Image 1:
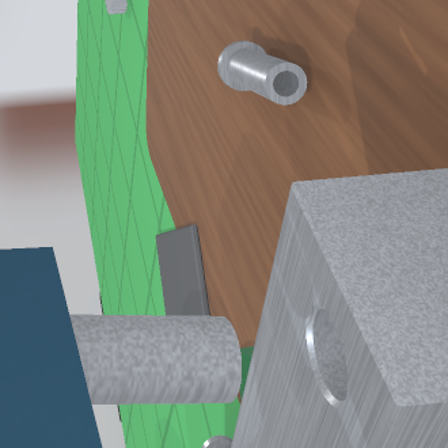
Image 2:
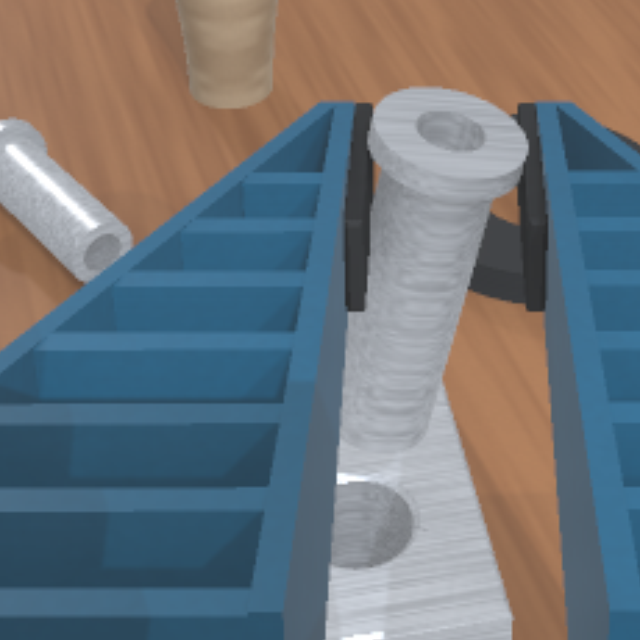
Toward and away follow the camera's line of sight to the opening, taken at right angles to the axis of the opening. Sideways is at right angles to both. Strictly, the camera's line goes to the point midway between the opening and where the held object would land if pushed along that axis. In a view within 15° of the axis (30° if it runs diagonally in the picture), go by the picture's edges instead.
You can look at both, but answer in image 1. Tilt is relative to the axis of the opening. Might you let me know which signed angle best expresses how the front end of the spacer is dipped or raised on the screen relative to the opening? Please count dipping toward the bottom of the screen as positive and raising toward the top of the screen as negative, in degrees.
+5°
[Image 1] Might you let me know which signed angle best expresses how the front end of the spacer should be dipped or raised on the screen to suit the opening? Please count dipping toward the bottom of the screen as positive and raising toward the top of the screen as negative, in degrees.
-5°
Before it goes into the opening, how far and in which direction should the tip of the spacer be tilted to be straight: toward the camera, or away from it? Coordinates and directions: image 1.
11° toward the camera
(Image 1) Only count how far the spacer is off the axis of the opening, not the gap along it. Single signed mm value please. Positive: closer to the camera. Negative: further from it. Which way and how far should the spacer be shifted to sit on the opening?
-1
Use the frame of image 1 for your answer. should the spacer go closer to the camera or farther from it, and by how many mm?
farther from the camera, 1 mm
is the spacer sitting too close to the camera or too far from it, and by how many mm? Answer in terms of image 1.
too close to the camera, 1 mm
